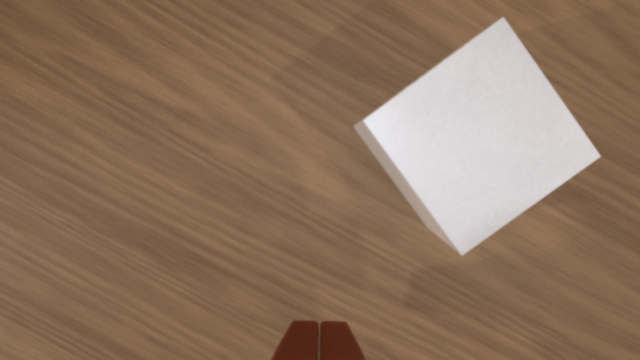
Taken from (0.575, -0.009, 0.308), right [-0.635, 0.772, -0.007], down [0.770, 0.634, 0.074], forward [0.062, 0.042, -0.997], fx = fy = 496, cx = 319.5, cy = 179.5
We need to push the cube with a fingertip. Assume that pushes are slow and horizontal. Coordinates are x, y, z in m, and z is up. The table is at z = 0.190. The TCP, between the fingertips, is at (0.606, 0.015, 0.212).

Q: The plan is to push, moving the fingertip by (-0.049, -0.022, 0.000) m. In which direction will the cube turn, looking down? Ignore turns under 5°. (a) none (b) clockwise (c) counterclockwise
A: b
